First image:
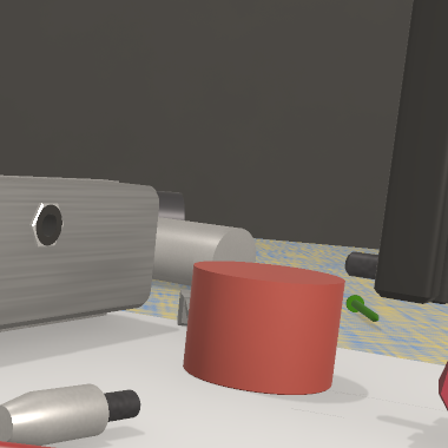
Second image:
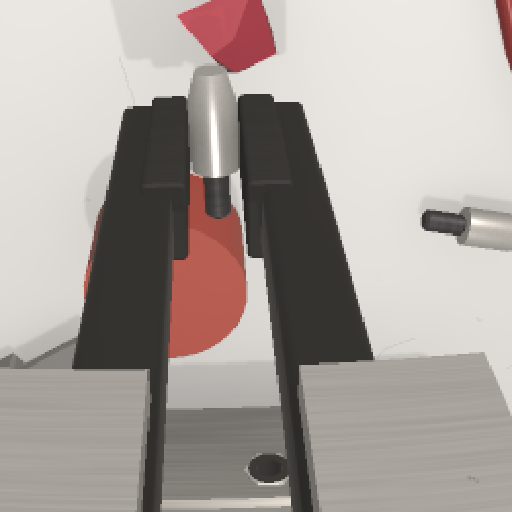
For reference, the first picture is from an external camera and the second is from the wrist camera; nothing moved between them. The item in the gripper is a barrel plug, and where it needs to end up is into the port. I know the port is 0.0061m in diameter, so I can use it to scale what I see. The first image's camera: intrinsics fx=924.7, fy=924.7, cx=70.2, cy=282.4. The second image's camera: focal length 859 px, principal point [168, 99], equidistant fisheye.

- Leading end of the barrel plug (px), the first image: [348, 263]
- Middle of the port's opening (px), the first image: [49, 225]
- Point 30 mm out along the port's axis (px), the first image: [145, 239]
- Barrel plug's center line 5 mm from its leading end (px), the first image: [370, 266]
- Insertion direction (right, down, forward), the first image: [-0.79, -0.16, 0.59]
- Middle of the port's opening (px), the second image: [269, 468]
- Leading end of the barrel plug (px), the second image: [218, 214]
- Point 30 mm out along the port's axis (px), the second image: [272, 381]
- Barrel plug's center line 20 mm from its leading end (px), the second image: [213, 125]
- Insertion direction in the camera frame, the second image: [0.04, 0.93, 0.37]
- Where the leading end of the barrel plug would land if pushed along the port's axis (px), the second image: [222, 470]
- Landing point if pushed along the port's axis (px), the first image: [76, 223]
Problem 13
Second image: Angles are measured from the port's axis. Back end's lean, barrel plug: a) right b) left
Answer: b
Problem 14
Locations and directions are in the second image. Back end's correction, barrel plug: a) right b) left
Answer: a
